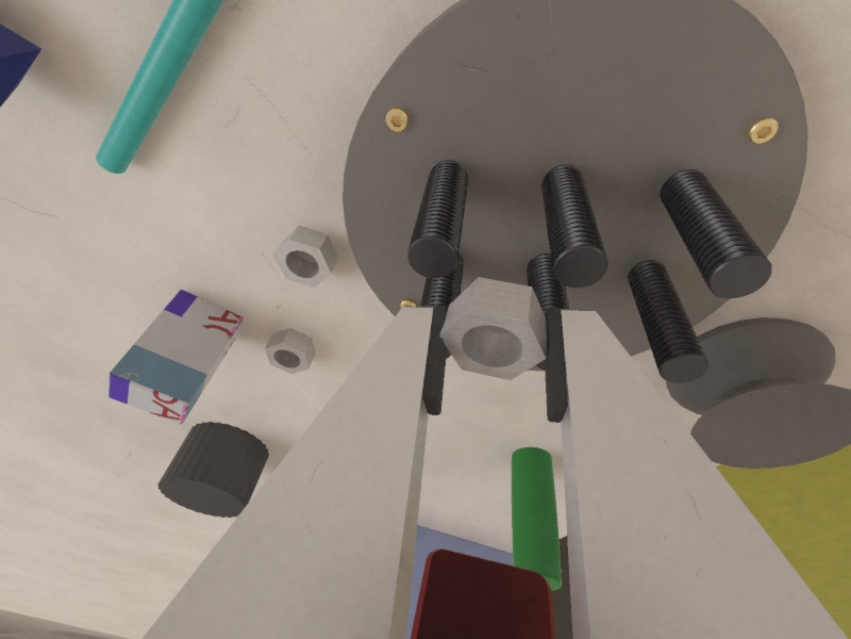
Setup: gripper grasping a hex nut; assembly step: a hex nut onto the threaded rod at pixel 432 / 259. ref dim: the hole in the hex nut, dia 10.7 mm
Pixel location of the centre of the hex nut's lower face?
(498, 313)
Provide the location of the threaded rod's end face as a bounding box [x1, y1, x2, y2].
[407, 237, 456, 279]
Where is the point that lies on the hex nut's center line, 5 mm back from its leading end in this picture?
(494, 332)
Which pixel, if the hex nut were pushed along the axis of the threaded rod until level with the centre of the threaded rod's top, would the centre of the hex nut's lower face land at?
(498, 288)
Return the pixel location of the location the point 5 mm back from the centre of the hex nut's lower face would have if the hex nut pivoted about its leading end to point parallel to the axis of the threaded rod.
(497, 332)
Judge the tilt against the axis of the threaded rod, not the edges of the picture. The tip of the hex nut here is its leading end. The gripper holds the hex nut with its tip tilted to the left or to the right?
The tip is tilted to the right.
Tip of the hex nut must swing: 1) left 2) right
1
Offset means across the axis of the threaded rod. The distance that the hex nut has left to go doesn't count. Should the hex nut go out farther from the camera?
No
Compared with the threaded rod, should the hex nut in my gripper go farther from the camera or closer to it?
It should go closer to the camera.
